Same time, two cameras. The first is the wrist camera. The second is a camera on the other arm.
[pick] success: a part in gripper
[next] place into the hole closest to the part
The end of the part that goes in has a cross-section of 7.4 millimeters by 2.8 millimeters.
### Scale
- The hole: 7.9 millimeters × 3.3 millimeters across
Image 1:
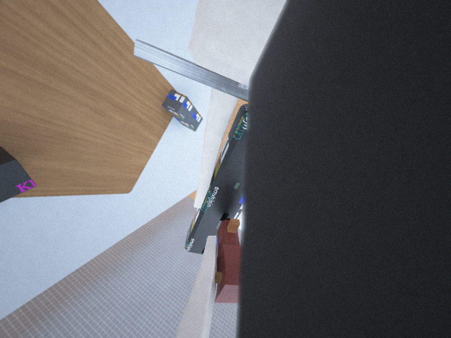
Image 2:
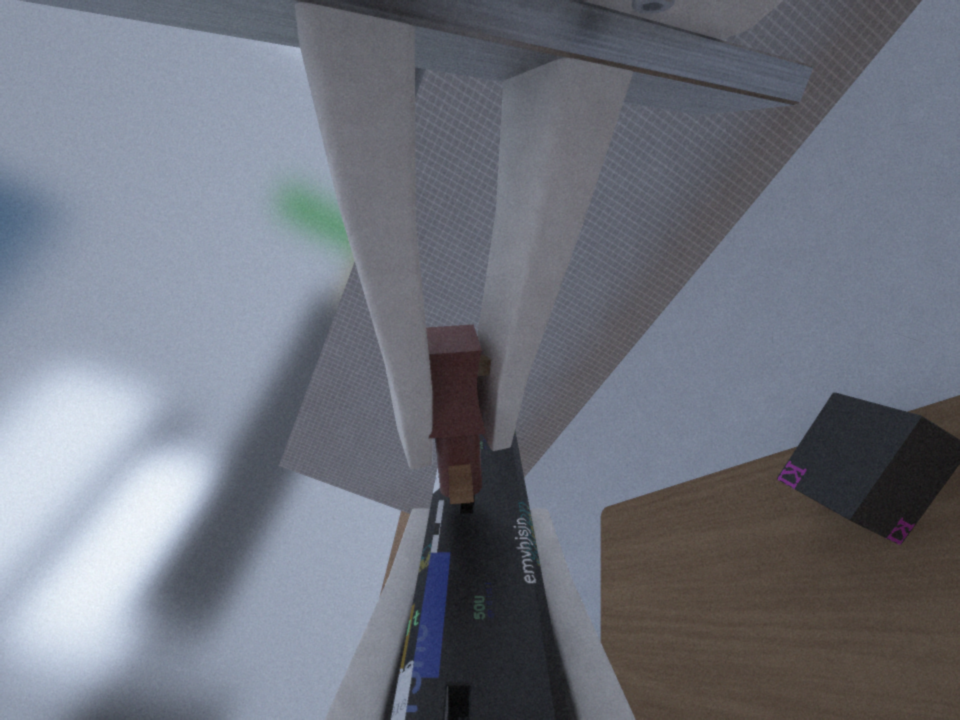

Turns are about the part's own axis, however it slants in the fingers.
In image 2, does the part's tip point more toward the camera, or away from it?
Away

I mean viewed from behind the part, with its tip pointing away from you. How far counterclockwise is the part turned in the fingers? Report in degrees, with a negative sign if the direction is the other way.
-17

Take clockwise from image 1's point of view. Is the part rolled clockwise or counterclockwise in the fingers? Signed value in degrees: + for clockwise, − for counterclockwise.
17

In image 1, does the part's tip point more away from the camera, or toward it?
Away
